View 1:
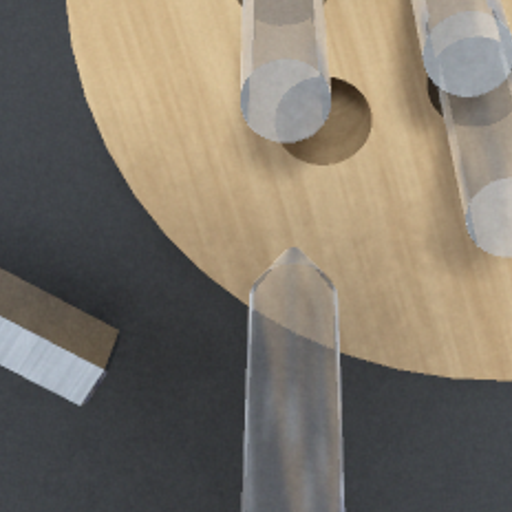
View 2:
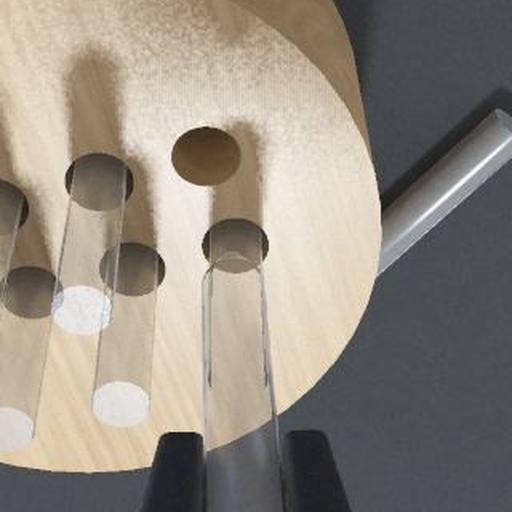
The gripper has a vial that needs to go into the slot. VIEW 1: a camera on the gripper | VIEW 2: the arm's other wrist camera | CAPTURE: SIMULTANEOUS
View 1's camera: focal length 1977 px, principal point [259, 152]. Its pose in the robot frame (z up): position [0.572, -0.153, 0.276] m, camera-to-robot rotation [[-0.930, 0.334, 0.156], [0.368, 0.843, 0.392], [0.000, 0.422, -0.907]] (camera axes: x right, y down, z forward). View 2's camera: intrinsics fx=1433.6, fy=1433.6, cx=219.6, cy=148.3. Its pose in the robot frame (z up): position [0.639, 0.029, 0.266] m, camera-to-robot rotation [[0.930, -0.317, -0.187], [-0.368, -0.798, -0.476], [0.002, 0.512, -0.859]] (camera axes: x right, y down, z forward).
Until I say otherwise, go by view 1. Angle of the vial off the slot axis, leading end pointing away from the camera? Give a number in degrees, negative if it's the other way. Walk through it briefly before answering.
If it were straight, the vial would be seen about 28° from end-on
It's seen about 34° from end-on
Its rear end leans 34 - 28 = 6° away from the camera, so its leading end points toward the camera
So: -6
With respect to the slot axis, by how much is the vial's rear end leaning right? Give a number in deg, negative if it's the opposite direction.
-1
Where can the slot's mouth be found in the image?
[323, 121]
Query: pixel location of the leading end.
[293, 256]
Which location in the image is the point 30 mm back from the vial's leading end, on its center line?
[293, 465]
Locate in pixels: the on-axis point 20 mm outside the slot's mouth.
[329, 205]
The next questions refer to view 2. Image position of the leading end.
[231, 257]
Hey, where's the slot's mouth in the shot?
[206, 156]
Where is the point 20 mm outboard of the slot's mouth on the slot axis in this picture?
[205, 233]
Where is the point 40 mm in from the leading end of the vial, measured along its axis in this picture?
[241, 444]
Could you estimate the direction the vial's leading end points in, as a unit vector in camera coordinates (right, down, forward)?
[-0.02, -0.42, 0.91]
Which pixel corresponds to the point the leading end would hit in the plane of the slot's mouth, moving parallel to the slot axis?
[230, 148]
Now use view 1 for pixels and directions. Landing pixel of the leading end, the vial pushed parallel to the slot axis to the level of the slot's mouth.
[289, 133]
